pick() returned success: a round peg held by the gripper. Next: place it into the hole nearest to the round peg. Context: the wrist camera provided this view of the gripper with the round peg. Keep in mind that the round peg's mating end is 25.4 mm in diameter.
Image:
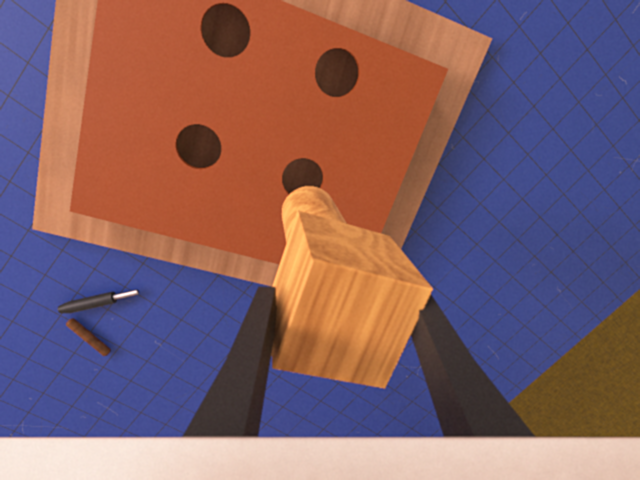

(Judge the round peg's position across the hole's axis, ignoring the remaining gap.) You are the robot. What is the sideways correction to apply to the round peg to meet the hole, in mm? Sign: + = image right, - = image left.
+2.7 mm
